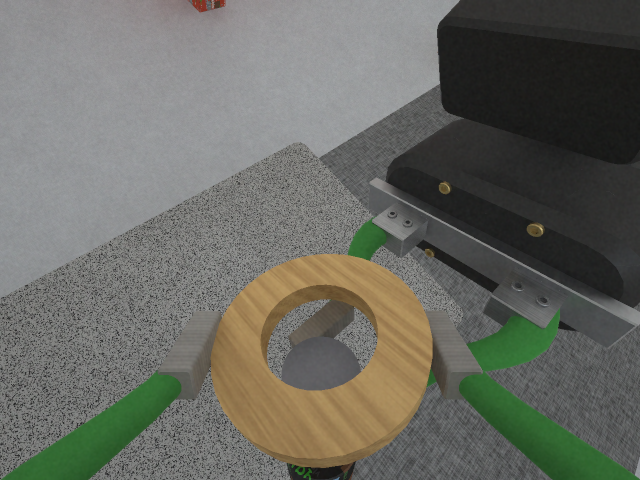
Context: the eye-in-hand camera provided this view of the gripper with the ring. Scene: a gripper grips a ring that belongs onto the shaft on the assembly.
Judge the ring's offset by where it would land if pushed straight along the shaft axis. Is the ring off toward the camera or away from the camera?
away from the camera
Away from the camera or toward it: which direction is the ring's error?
Away from the camera.
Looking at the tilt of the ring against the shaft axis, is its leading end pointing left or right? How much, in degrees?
right, 7°
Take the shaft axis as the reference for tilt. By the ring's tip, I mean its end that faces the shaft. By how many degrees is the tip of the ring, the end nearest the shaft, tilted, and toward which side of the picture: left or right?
7° to the right
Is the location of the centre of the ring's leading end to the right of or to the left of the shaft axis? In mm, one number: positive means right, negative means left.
+0.1
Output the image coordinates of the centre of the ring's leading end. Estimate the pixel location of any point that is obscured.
[321, 344]
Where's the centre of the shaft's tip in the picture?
[321, 371]
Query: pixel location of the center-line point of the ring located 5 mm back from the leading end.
[319, 335]
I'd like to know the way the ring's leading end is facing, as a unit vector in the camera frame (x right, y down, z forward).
[0.13, 0.74, 0.66]
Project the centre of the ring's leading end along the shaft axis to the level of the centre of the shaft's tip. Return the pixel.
[321, 351]
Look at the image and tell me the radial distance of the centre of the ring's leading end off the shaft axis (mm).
6.1 mm
